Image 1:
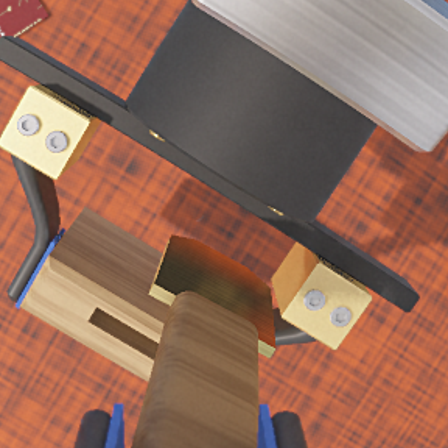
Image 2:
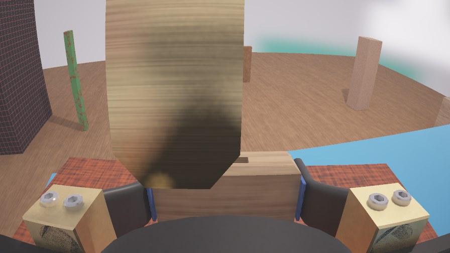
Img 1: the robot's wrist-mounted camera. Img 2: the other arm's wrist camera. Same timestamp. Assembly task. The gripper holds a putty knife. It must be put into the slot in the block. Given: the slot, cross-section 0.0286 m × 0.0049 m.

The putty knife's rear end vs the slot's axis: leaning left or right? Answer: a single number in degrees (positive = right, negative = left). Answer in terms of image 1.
-2

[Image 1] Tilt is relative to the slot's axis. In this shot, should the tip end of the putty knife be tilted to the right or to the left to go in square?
It should be tilted to the left.

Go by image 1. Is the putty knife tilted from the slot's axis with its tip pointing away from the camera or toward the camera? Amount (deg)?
toward, 1°

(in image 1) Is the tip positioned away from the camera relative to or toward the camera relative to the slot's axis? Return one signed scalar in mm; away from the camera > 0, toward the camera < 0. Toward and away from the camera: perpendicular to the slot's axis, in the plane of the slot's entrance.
-29

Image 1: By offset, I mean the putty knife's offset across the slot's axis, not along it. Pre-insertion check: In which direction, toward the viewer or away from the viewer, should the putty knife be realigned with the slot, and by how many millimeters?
Away from the viewer, 29 mm

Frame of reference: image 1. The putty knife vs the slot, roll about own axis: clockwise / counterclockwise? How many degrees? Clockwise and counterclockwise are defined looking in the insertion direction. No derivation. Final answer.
counterclockwise, 4°
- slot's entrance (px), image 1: [139, 342]
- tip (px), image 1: [220, 255]
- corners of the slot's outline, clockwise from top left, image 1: [96, 306], [190, 362], [181, 376], [87, 321]
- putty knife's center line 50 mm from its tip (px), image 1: [210, 338]
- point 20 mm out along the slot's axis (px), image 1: [131, 374]
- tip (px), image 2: [177, 187]
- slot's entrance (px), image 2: [206, 160]
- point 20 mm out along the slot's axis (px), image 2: [205, 103]
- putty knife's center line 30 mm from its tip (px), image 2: [172, 40]
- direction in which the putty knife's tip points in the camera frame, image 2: [-0.02, 0.96, 0.27]
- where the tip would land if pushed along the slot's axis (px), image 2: [181, 220]
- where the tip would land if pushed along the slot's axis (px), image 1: [220, 245]

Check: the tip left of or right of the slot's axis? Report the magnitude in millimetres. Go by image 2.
left, 8 mm

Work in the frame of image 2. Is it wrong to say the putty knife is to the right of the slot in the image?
Yes

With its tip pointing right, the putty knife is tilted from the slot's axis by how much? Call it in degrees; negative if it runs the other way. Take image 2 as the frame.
-2

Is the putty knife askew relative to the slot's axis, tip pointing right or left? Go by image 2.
left
